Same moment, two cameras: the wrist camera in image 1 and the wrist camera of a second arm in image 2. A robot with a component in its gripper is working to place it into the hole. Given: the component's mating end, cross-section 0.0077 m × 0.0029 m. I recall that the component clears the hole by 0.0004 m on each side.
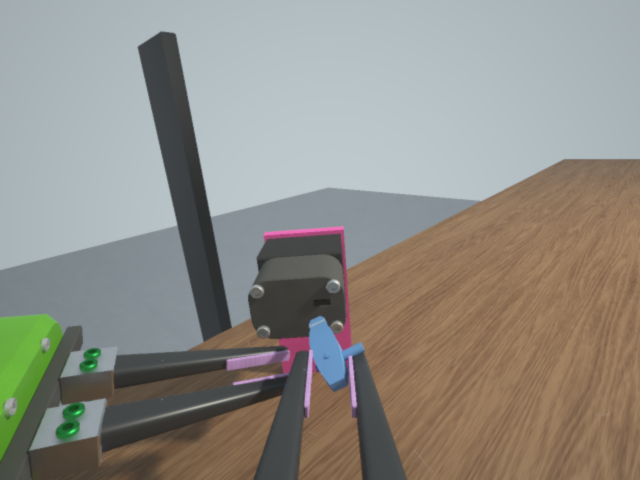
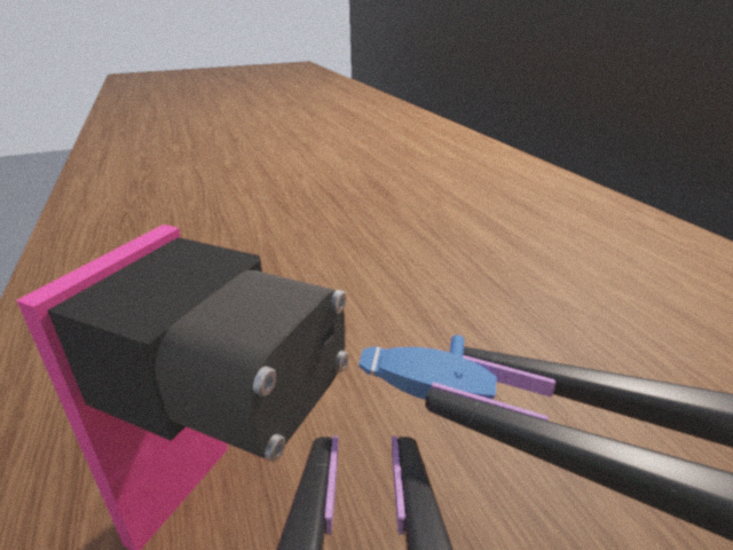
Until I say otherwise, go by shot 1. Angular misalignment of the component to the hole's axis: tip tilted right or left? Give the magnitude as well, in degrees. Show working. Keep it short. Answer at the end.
Tip at (316, 319)
30 mm back along its center line: (333, 368)
If it were straight, that would be at (313, 361)
The difference has a component of 20.7 px right
At about 2.58 px/mm, that's 20.7 / 2.58 = 8.0 mm
Its tail end leans asin(8.0 / 30) = 15° that way, so its tip points left
Answer: Left, 15°
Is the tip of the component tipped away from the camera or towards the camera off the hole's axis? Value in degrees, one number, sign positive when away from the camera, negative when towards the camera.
-8
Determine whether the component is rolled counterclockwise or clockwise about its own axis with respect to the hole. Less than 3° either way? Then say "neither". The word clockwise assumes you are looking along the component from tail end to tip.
Counterclockwise
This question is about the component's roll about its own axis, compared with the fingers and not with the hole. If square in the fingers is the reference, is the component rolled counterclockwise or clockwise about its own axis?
Counterclockwise
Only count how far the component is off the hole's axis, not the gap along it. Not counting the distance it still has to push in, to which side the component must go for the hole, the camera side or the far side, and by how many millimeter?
To the camera side, 2.1 mm.
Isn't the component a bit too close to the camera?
No
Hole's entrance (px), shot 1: (321, 302)
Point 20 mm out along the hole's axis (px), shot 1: (320, 325)
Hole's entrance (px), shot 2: (327, 337)
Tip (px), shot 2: (360, 357)
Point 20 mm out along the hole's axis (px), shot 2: (389, 354)
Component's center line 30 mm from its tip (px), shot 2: (464, 383)
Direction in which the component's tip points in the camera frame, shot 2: [-0.97, -0.22, 0.08]
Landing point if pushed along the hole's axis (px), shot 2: (323, 347)
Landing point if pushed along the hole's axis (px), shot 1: (317, 306)
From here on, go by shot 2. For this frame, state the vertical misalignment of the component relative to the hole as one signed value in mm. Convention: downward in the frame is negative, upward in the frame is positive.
-3.0 mm
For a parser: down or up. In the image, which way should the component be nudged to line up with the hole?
up
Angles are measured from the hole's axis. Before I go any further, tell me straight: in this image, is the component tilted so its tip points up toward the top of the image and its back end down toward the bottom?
No
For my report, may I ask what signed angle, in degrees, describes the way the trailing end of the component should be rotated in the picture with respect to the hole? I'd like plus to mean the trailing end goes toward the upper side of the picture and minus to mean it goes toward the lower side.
-2°
